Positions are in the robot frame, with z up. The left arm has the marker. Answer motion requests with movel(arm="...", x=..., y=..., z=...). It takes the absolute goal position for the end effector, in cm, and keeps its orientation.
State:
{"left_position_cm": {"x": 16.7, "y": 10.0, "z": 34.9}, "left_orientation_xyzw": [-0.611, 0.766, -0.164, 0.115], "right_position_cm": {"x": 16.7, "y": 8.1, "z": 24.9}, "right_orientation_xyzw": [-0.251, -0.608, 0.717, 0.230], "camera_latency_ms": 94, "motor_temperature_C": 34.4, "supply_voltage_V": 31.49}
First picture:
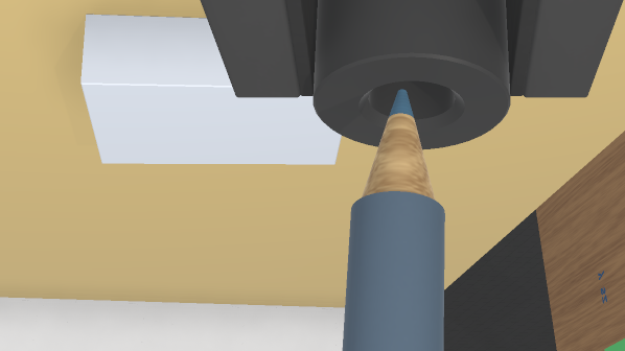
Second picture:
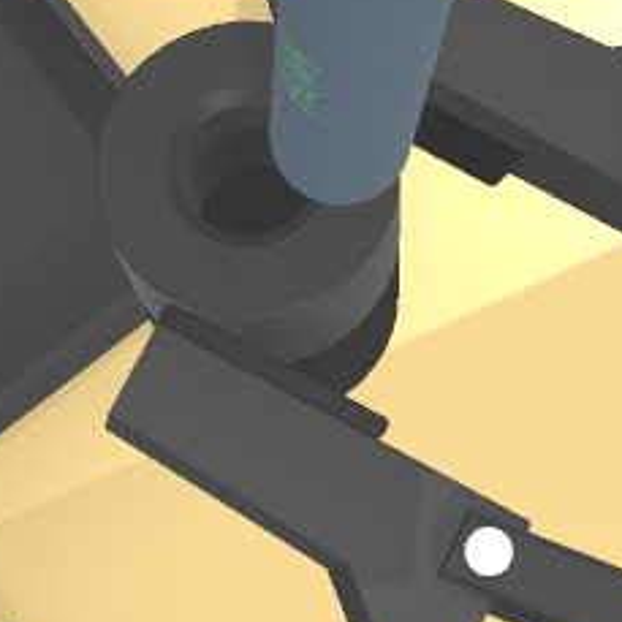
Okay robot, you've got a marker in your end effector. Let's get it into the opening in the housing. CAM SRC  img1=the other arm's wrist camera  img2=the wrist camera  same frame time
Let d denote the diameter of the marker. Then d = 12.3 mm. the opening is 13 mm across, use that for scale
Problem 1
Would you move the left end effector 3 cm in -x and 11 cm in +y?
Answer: movel(arm="left", x=13.7, y=21.0, z=34.9)
